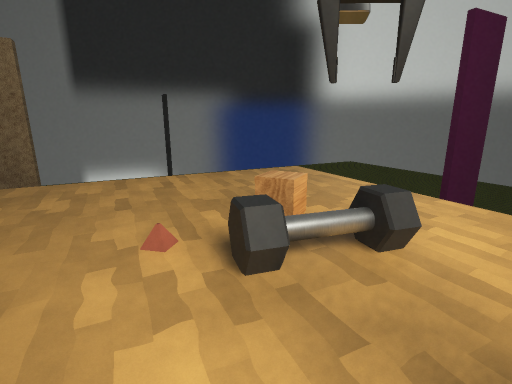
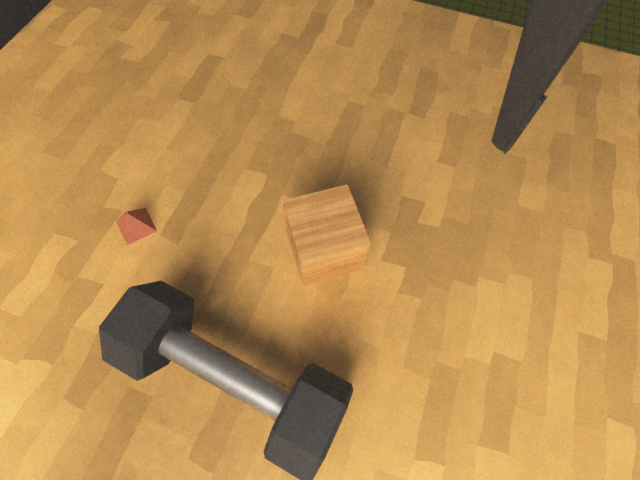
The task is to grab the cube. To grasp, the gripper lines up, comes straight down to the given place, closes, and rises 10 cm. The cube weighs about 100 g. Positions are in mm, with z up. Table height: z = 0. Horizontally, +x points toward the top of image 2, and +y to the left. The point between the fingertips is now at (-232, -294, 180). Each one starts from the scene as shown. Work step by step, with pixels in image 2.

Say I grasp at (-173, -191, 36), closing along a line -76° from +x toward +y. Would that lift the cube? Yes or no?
Open fingertips: (288, 239) and (379, 220)
Their height above the table: 36 mm
Way in: clear.
The fingers overlap it by 20 mm from their tips.
Width at the pads: 55 mm
Once gripped, the pads press on it head-on.
Weight: about 100 g
Center of mass: (324, 236), 2 mm horizontally from the middle of where it's gripped
The pads can hold that.
Answer: Yes

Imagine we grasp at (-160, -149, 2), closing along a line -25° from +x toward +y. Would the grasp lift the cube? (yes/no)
Open fingertips: (267, 269) and (305, 200)
Their height above the table: 2 mm
Way in: clear.
The fingers overlap it by 53 mm from their tips.
They only catch its edge, so the first finger pushes it aside.
Answer: no

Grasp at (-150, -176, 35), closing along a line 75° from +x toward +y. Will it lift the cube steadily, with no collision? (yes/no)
Open fingertips: (273, 195) and (361, 216)
Their height above the table: 35 mm
Way in: clear.
The fingers overlap it by 20 mm from their tips.
They meet a corner or a slope.
That's too steep for friction to hold.
Answer: no

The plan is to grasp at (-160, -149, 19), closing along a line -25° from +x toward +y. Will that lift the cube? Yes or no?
Open fingertips: (265, 262) and (305, 190)
Their height above the table: 19 mm
Way in: clear.
The fingers overlap it by 37 mm from their tips.
They only catch its edge, so the first finger pushes it aside.
Answer: No

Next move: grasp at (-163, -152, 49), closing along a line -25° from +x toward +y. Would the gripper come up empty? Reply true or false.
Open fingertips: (265, 251) and (308, 174)
Their height above the table: 49 mm
Way in: clear.
The fingers overlap it by 7 mm from their tips.
They meet a corner or a slope.
That's too steep for friction to hold.
Answer: true
